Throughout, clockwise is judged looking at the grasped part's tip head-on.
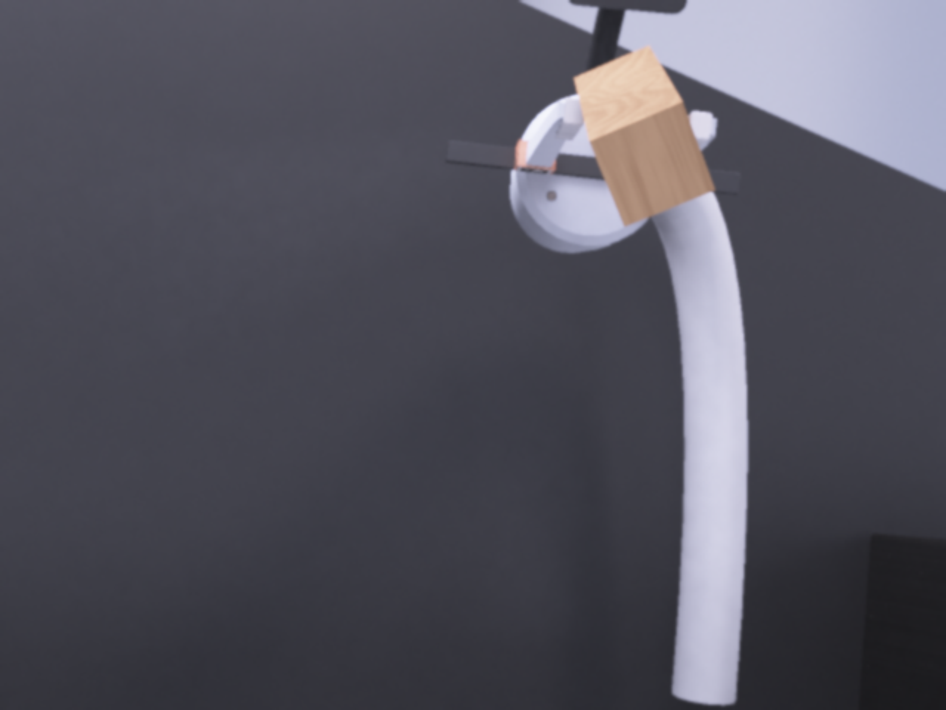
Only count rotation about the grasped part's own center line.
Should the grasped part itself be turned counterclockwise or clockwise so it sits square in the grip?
clockwise
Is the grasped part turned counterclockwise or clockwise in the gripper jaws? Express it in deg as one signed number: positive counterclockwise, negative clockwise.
30
